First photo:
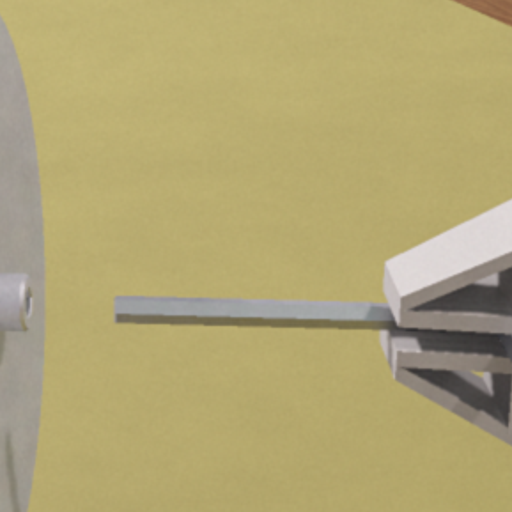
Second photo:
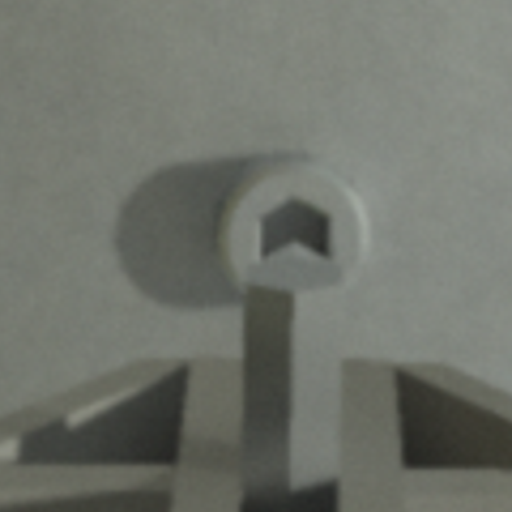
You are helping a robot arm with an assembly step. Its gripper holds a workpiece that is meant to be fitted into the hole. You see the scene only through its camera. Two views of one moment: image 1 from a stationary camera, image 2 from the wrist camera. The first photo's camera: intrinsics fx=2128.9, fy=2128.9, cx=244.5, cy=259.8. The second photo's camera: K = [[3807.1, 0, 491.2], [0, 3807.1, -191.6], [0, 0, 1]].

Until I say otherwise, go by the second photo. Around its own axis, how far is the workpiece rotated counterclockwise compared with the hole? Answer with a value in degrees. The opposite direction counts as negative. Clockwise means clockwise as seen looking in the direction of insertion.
-3

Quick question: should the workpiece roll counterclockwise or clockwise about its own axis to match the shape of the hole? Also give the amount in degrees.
3° counterclockwise

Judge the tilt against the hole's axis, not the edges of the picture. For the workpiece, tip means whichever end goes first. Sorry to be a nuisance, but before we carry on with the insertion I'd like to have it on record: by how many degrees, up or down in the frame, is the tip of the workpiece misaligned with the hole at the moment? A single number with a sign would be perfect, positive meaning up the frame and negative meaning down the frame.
+9°

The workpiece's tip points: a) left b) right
b

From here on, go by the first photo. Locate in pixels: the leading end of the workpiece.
[114, 309]

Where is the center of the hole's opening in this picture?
[28, 302]

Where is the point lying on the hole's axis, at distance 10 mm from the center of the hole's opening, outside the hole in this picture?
[112, 303]

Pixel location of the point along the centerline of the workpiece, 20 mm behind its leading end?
[282, 313]

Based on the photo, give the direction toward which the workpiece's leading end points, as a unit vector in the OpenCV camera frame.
[-1.00, -0.03, -0.07]

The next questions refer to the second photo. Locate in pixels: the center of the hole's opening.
[294, 238]

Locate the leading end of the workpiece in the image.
[294, 277]

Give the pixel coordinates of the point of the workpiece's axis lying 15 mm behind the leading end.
[291, 406]

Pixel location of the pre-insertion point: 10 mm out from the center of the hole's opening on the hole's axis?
[310, 276]

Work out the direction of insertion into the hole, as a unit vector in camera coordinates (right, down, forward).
[-0.12, -0.05, 0.99]

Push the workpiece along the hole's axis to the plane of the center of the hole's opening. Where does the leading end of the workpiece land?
[278, 239]

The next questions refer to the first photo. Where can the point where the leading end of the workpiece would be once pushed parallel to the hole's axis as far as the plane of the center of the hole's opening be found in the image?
[29, 308]
